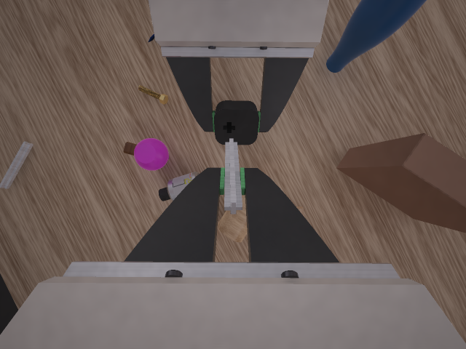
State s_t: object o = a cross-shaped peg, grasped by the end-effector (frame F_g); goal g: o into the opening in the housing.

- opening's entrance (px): [229, 127]
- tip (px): [231, 143]
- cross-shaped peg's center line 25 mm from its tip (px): [232, 164]
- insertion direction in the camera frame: [0.00, -0.66, 0.75]
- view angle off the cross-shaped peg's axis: 30°
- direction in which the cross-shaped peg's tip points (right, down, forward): [-0.02, -0.64, 0.77]
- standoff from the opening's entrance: 22.6 mm
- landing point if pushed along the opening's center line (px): [231, 128]
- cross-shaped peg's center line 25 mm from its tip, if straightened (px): [230, 165]
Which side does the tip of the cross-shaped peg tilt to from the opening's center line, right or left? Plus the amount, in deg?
1° left
